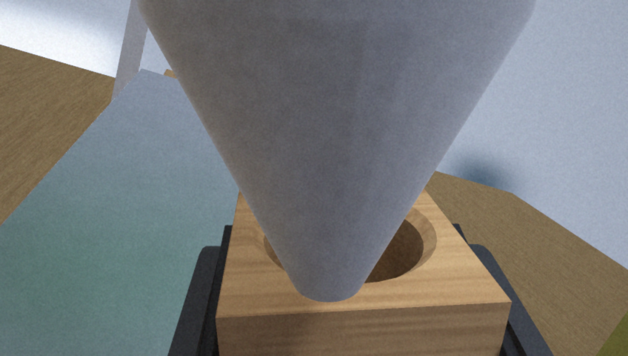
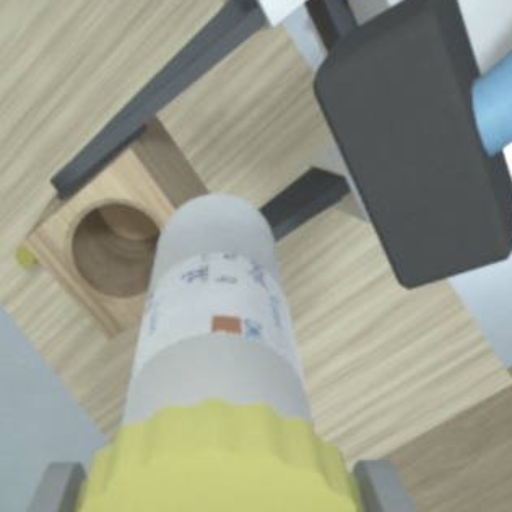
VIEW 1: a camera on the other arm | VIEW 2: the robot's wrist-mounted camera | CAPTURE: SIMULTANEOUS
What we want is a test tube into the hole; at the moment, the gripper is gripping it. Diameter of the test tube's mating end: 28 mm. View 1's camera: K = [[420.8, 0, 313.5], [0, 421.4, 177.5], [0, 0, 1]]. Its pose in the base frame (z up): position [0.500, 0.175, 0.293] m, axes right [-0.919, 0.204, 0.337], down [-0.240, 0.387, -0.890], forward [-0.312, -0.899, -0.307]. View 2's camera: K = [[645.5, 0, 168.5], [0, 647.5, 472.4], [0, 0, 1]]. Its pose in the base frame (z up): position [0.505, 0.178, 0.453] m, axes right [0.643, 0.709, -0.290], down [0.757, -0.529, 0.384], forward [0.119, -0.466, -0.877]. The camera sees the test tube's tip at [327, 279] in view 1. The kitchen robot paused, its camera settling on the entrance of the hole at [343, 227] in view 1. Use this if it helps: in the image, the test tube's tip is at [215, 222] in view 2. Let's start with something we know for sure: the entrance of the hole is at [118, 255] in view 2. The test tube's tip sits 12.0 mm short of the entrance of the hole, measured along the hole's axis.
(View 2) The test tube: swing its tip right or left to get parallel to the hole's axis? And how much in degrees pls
0°
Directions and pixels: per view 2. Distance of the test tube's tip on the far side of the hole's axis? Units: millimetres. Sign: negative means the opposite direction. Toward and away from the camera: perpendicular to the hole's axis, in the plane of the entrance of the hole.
-18.6
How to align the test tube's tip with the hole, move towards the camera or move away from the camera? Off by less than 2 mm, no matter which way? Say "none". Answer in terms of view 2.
away
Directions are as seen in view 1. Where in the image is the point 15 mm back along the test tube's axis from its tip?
[330, 135]
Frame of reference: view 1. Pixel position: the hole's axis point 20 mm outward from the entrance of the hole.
[347, 118]
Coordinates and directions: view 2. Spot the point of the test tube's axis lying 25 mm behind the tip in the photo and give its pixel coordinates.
[215, 255]
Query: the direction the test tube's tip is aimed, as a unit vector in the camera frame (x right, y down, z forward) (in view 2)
[0.05, -0.62, 0.78]
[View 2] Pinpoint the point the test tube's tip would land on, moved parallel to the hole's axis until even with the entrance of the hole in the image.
[215, 209]
